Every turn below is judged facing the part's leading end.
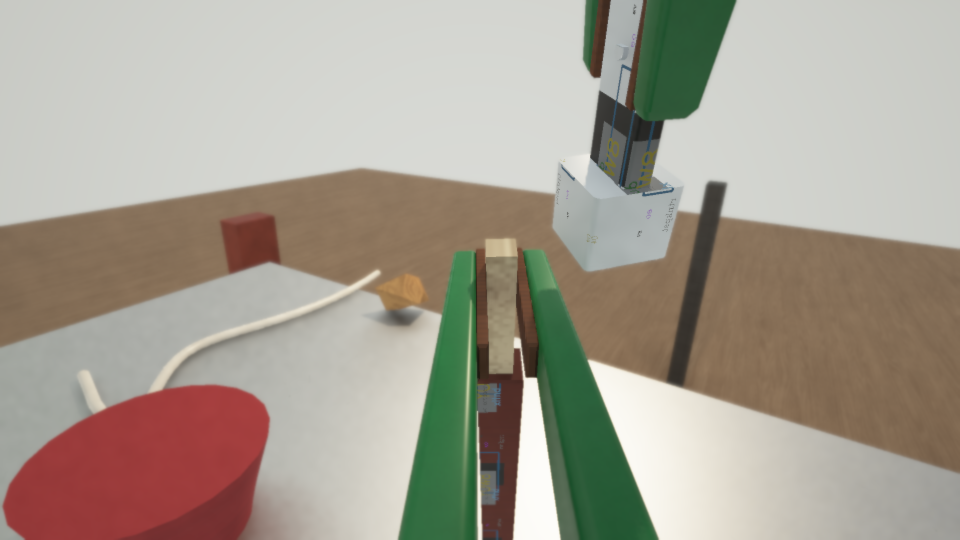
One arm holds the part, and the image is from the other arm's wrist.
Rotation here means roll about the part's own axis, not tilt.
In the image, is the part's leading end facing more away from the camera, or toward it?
away

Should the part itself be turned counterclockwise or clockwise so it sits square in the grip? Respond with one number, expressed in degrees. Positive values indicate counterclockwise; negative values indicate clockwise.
+7
